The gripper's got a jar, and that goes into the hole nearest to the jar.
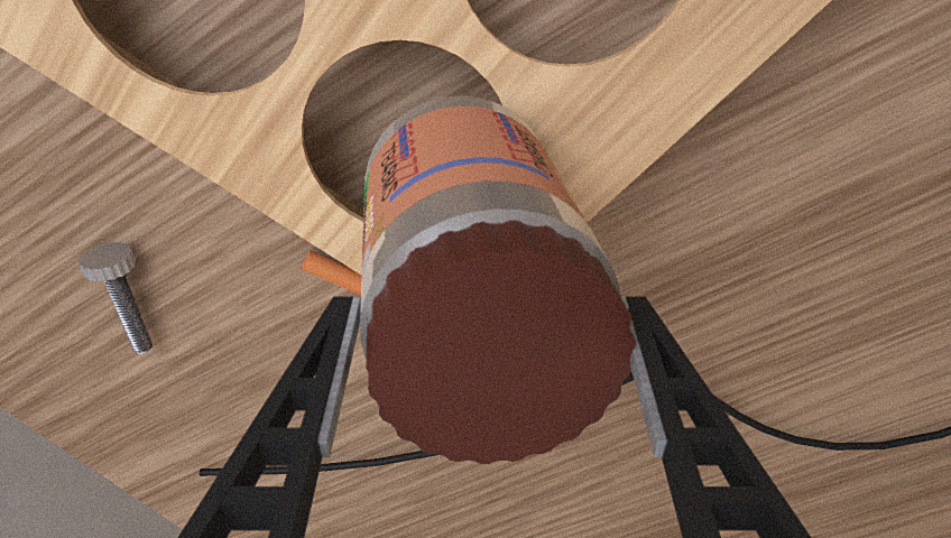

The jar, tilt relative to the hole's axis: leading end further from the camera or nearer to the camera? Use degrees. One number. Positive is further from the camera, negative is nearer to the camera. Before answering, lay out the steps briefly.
Leading end at (457, 183)
50 mm back along its center line: (477, 263)
If it were straight, that would be at (452, 275)
The difference has a component of 14.2 px nearer to the camera
At about 3.15 px/mm, that's 14.2 / 3.15 = 4.5 mm
Its tail end leans asin(4.5 / 50) = 5° that way, so its leading end points further from the camera
Answer: 5

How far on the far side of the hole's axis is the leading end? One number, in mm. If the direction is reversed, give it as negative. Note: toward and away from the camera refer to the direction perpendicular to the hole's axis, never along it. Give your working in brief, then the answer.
Leading end at (457, 183), hole at (406, 145)
Gap along the axis ≈ 4.2 mm
Pushed straight in, it lands at (457, 177)
Its miss has a component of 25.2 px further from the camera
Scale that way ≈ 2.81 px/mm
Offset = 25.2 / 2.81 = 9.0 mm
Answer: 9.0

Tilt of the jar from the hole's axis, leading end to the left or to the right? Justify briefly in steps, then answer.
Leading end at (457, 183)
50 mm back along its center line: (477, 263)
If it were straight, that would be at (452, 275)
The difference has a component of 22.7 px to the right
At about 3.86 px/mm, that's 22.7 / 3.86 = 5.9 mm
Its tail end leans asin(5.9 / 50) = 7° that way, so its leading end points to the left
Answer: Left

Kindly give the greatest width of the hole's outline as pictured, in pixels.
211

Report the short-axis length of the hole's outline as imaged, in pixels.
190

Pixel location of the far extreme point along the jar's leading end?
(447, 257)

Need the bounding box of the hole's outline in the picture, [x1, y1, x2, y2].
[302, 40, 510, 232]

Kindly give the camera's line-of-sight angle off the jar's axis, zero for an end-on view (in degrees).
25

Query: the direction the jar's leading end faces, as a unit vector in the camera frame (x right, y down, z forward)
[-0.13, -0.51, 0.85]
